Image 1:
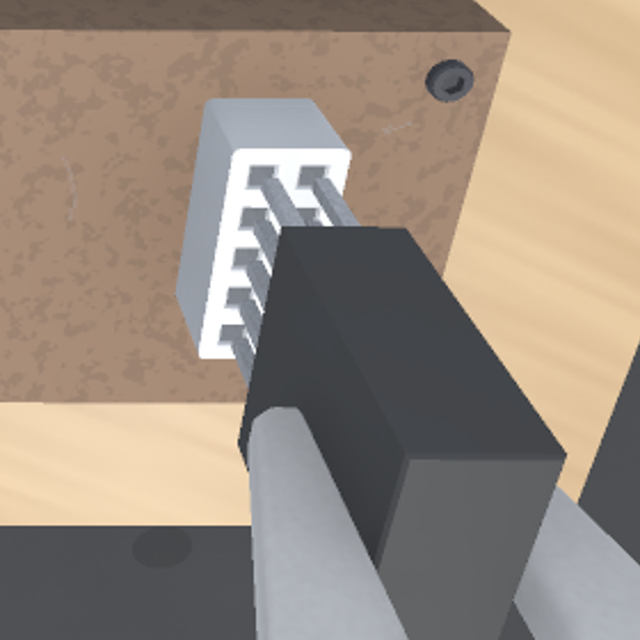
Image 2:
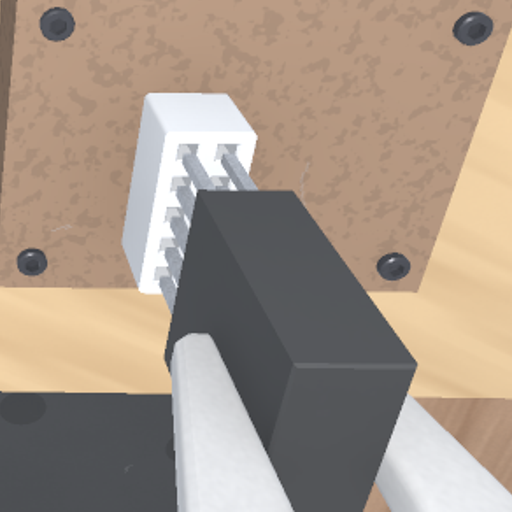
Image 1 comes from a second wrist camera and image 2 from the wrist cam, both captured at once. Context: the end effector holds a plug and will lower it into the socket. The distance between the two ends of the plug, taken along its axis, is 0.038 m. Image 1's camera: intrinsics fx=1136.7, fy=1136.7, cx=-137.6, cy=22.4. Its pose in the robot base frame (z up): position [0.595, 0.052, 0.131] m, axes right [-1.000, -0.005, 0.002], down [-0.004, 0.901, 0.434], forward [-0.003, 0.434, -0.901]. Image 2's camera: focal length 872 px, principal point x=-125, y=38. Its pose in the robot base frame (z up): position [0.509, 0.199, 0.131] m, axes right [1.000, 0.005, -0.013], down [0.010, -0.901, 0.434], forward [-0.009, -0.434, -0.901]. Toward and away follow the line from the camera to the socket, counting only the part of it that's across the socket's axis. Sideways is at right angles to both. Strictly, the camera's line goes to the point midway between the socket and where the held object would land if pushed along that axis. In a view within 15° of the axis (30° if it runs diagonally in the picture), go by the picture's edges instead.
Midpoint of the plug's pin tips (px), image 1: x=278, y=266
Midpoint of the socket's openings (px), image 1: x=271, y=259
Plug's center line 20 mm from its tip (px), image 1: x=352, y=409
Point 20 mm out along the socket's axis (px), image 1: x=344, y=399
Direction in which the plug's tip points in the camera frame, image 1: [0.01, -0.43, 0.90]
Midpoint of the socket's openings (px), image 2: x=195, y=216
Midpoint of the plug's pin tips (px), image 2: x=195, y=221
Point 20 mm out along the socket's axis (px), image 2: x=250, y=323
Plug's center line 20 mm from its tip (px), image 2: x=252, y=330
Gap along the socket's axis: 1.2 mm
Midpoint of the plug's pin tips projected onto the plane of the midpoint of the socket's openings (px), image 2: x=192, y=216
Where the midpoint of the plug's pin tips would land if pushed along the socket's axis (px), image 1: x=274, y=259
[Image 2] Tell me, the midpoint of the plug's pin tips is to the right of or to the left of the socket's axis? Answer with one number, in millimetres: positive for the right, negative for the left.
-0.3
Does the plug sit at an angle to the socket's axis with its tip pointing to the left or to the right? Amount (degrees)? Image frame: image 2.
0°
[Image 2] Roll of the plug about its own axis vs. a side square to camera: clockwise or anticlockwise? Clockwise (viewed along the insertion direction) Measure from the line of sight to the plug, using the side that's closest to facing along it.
Clockwise
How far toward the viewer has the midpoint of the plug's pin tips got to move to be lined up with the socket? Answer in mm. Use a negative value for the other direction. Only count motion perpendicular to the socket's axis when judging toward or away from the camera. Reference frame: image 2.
-0.2
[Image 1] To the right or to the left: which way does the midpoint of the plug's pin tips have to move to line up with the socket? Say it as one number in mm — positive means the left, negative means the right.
0.3
